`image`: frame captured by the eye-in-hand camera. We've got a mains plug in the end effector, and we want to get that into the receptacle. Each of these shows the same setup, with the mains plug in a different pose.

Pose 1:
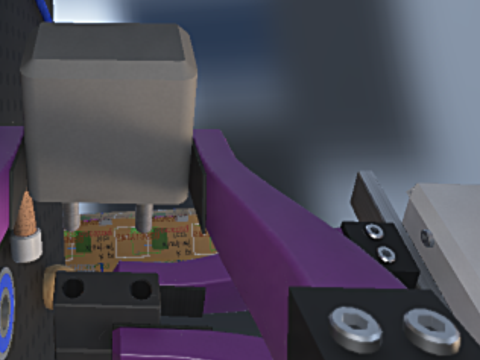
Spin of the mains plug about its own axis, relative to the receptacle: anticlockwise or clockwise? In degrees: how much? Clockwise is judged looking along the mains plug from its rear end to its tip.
0 degrees

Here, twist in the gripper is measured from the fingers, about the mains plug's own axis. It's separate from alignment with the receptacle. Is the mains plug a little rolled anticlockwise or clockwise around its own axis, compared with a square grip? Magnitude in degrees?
0 degrees

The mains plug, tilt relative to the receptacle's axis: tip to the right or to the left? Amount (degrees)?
0 degrees

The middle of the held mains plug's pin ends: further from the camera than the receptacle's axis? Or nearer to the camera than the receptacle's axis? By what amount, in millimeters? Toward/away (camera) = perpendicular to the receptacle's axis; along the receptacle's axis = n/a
0.0 mm

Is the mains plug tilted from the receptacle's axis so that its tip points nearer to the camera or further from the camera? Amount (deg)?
0 degrees

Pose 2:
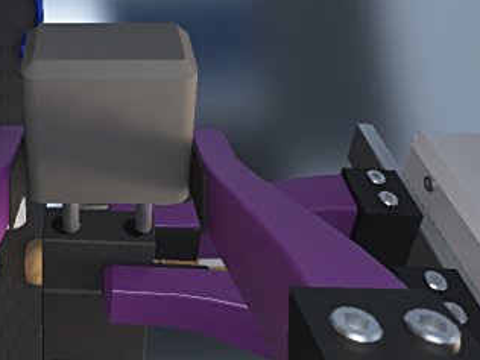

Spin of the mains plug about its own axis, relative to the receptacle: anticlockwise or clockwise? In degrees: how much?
anticlockwise, 1 degree

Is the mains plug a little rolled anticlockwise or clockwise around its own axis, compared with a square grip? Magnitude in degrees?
anticlockwise, 1 degree

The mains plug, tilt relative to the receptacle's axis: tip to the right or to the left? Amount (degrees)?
right, 2 degrees

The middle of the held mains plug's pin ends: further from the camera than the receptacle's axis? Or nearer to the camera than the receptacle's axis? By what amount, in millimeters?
nearer, 1.0 mm

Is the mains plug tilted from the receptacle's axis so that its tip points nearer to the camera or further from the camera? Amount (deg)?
0 degrees

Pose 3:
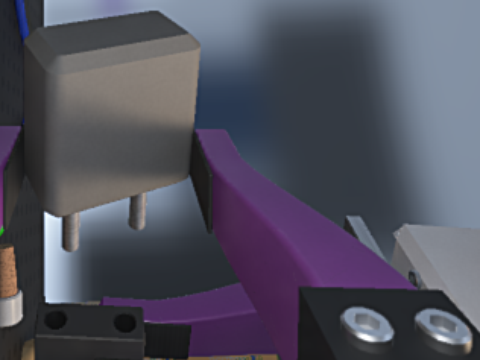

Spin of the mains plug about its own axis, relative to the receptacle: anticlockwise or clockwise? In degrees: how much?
anticlockwise, 26 degrees

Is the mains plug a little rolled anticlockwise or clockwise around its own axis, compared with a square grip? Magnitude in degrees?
anticlockwise, 26 degrees

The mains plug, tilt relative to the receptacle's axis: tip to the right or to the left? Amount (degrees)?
0 degrees

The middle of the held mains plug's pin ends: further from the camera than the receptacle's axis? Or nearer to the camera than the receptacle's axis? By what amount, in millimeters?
nearer, 1.0 mm

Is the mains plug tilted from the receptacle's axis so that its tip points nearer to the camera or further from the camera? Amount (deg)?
0 degrees

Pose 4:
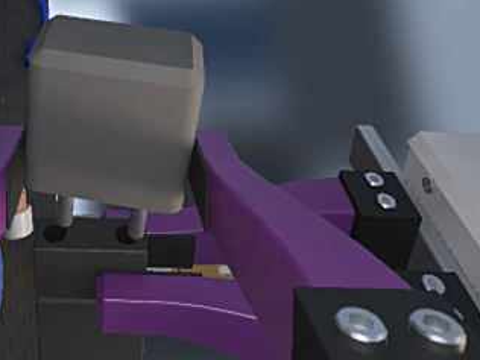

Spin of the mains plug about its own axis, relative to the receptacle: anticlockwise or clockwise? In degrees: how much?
clockwise, 6 degrees

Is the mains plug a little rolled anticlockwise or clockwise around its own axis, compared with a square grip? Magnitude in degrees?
clockwise, 6 degrees

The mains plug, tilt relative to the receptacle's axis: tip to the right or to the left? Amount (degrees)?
left, 5 degrees

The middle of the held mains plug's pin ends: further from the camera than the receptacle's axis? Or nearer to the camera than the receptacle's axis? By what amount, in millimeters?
further, 0.2 mm

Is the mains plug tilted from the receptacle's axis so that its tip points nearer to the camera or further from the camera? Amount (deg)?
0 degrees

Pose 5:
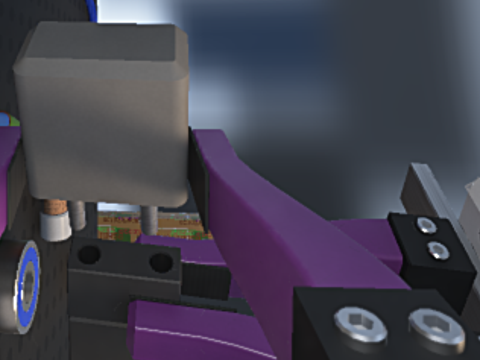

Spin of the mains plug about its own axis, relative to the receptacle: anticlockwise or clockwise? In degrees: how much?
0 degrees

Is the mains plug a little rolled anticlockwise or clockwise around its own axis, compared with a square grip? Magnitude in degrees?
clockwise, 6 degrees

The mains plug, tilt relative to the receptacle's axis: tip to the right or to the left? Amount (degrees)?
right, 3 degrees

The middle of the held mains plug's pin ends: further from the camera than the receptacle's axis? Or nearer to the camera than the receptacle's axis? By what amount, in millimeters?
further, 2.9 mm

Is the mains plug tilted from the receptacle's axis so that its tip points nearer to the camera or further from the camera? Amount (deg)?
0 degrees

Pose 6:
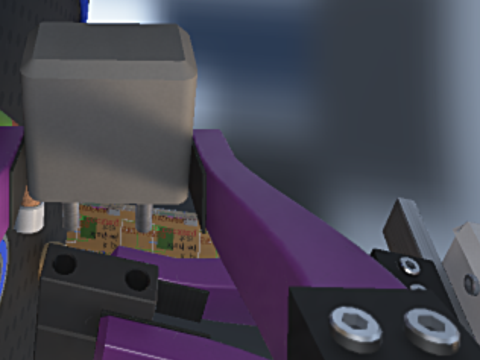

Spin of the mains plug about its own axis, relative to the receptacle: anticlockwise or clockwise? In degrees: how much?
anticlockwise, 8 degrees

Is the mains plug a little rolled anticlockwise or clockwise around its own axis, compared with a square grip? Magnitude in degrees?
0 degrees

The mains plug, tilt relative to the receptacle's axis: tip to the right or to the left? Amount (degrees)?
right, 6 degrees

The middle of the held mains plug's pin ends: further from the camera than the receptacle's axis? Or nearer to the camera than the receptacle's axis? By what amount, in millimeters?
further, 8.0 mm

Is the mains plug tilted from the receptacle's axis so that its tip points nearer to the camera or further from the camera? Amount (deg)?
0 degrees

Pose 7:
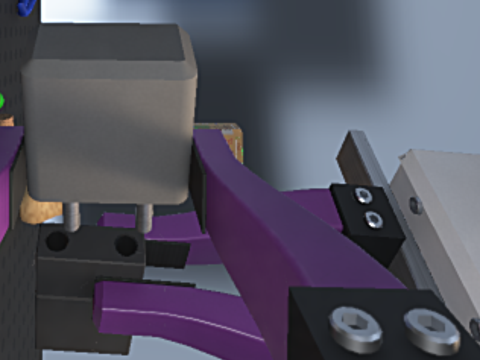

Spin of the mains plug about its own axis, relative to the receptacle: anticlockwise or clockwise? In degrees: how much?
0 degrees

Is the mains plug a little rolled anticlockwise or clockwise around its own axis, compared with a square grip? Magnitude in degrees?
0 degrees

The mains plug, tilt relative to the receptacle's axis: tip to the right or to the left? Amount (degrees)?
right, 4 degrees

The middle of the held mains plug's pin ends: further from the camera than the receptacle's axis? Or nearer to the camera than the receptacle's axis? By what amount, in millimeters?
nearer, 1.0 mm

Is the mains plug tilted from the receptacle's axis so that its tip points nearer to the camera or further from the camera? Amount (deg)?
nearer, 8 degrees

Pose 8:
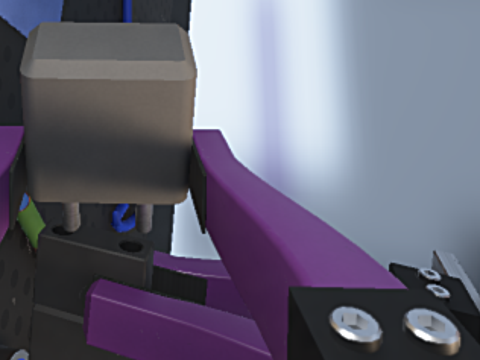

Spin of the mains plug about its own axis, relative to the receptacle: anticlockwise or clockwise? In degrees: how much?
anticlockwise, 17 degrees

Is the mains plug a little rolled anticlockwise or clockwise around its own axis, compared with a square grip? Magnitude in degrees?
0 degrees

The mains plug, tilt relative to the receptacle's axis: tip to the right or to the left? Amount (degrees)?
right, 3 degrees

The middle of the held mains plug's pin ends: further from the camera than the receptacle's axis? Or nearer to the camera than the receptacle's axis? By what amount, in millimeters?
nearer, 0.5 mm

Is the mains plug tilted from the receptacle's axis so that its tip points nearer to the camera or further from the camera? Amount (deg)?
further, 24 degrees
